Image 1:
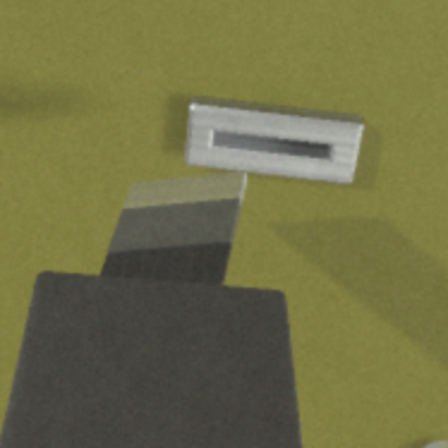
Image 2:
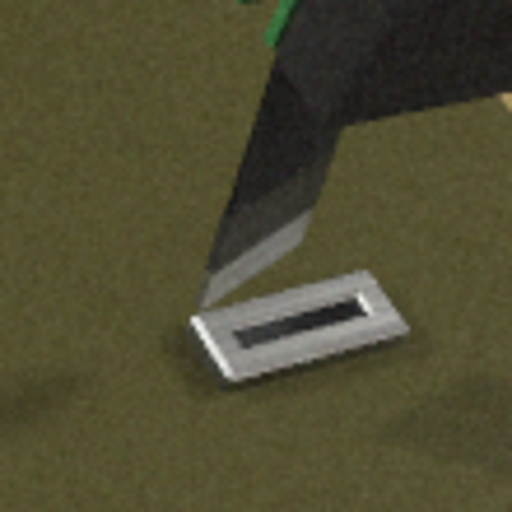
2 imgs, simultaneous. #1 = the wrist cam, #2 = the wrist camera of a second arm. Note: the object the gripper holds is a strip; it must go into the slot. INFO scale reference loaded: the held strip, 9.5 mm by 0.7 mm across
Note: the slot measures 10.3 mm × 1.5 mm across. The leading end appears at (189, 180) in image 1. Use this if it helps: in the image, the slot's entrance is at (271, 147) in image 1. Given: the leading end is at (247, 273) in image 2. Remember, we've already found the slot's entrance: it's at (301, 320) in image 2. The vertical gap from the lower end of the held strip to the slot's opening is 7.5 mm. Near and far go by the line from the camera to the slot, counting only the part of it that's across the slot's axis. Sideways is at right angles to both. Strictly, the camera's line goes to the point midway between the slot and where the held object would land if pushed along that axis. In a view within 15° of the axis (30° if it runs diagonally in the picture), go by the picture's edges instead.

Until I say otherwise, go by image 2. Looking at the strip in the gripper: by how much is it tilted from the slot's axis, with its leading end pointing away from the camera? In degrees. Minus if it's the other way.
3
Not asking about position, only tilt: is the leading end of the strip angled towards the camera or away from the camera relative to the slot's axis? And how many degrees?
3 degrees away
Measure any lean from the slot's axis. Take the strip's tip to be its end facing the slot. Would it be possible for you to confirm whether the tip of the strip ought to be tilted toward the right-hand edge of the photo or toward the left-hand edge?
It ought to be tilted toward the left-hand edge.
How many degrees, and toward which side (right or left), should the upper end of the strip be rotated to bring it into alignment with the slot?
3° to the right
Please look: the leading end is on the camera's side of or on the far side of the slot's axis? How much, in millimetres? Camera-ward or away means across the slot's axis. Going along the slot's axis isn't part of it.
4.8 mm to the camera's side
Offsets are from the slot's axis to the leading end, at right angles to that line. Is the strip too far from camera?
No
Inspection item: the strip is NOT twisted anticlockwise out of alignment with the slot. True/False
False
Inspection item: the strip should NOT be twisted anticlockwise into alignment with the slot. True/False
True
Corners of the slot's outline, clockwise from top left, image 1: (213, 132), (332, 146), (329, 161), (211, 147)
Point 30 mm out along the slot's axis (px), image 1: (261, 378)
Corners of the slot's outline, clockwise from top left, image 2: (233, 329), (357, 295), (369, 311), (243, 346)
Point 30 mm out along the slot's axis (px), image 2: (454, 16)
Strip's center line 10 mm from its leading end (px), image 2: (281, 178)
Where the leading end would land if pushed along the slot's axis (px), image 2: (217, 339)
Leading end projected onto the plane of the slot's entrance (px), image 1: (196, 134)
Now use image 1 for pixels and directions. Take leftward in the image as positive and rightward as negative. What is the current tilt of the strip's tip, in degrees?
-4°
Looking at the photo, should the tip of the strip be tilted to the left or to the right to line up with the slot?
To the left.
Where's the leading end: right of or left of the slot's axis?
Left
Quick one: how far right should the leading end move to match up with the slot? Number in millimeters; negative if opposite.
6.6
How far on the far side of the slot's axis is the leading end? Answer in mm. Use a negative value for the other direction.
-0.5
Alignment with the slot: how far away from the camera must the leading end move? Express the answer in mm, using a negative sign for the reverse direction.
0.5
